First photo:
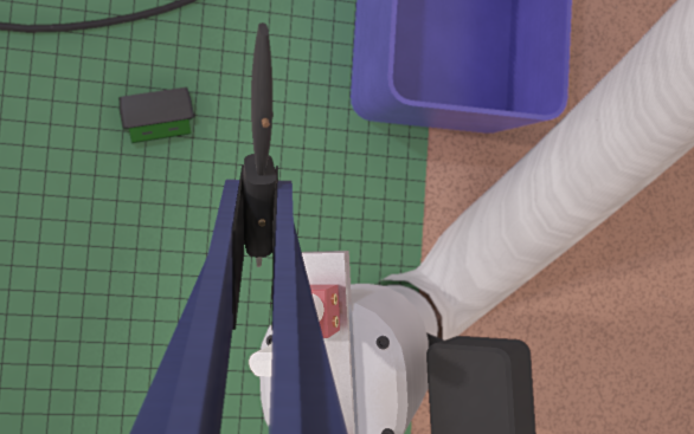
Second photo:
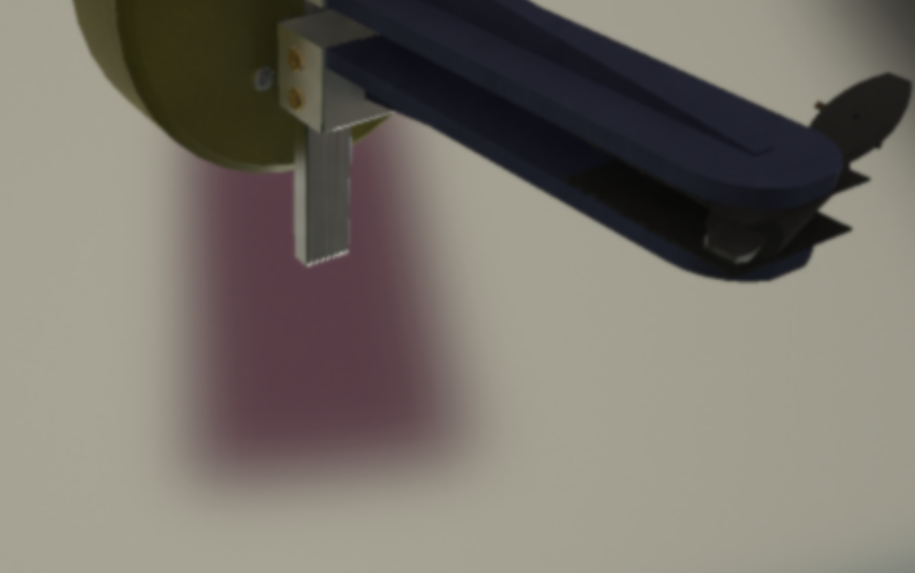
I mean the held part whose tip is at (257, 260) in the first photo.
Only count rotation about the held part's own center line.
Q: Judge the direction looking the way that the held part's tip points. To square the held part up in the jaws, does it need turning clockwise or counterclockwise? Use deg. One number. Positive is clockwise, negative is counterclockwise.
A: 10
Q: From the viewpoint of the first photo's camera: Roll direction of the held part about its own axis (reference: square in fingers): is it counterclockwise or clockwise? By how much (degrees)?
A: counterclockwise, 10 degrees
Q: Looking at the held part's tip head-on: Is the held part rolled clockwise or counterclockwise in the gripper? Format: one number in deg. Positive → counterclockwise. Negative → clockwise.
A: -10
